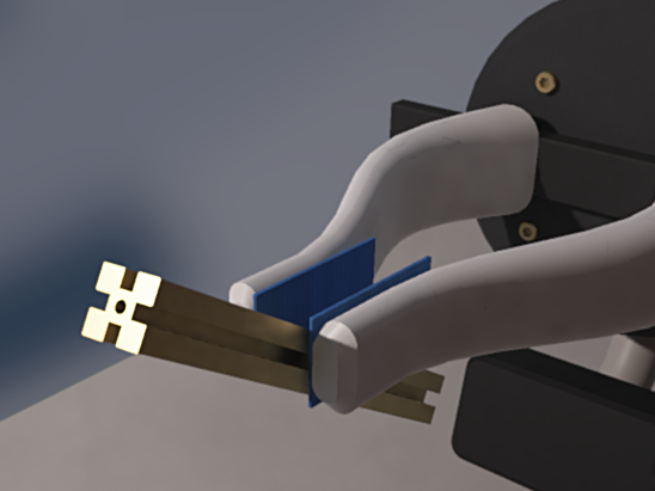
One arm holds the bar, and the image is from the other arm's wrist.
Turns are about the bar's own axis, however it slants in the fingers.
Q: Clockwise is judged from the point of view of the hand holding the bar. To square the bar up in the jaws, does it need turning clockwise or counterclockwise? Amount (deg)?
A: counterclockwise, 6°
